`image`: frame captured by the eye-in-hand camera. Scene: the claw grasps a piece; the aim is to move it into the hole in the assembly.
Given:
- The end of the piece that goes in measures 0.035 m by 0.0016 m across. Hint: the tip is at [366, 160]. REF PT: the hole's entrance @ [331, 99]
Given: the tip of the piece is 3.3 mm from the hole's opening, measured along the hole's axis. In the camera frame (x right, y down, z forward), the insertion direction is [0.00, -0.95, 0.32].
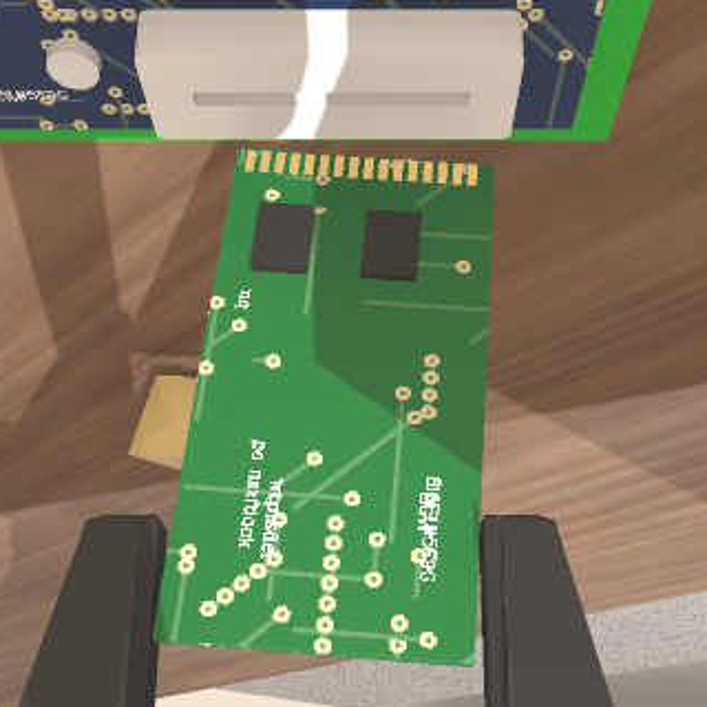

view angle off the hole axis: 48°
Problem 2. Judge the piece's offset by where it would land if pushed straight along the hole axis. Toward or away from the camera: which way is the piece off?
Away from the camera
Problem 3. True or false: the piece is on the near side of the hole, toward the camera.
False
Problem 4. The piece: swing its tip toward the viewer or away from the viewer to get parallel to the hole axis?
toward
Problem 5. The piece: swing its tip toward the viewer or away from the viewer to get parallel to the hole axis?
toward
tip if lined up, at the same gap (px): [331, 119]
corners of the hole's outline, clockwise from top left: [192, 92], [469, 92], [468, 105], [195, 105]
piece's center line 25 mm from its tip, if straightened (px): [365, 321]
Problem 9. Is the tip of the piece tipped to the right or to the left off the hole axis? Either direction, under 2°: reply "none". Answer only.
right
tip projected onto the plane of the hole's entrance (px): [366, 140]
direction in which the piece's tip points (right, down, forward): [0.08, -0.91, 0.40]
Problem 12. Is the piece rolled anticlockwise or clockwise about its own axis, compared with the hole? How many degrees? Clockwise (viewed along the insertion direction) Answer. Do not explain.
0°
